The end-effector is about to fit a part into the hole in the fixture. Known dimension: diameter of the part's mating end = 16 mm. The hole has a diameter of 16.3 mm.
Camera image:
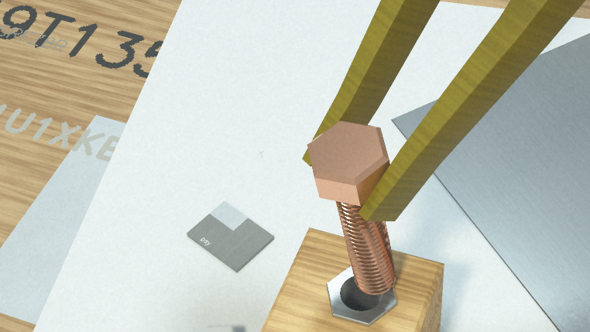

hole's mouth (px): [361, 292]
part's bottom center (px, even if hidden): [375, 278]
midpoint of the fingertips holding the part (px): [348, 189]
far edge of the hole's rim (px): [361, 274]
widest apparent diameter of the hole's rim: 43 px
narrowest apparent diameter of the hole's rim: 36 px
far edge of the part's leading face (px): [375, 262]
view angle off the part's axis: 33 deg

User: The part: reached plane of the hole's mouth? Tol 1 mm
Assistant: yes
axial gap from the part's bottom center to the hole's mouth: 0.0010 m
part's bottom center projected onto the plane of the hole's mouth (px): [375, 280]

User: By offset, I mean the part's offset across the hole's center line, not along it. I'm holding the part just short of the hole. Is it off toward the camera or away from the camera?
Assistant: It's off away from the camera.

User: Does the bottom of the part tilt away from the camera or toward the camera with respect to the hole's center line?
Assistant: away
